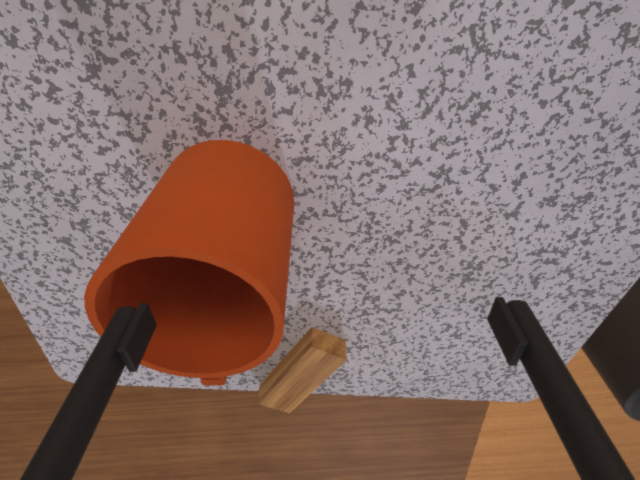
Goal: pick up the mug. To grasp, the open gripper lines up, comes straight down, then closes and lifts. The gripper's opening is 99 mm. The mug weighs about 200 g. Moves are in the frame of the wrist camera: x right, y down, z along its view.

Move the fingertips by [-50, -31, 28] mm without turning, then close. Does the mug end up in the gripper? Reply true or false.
false

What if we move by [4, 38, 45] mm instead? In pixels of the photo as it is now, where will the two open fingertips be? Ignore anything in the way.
[210, 384] and [449, 380]

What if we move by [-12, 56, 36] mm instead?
[163, 439] and [417, 435]

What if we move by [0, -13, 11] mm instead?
[167, 267] and [475, 262]

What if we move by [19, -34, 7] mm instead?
[225, 201] and [542, 195]
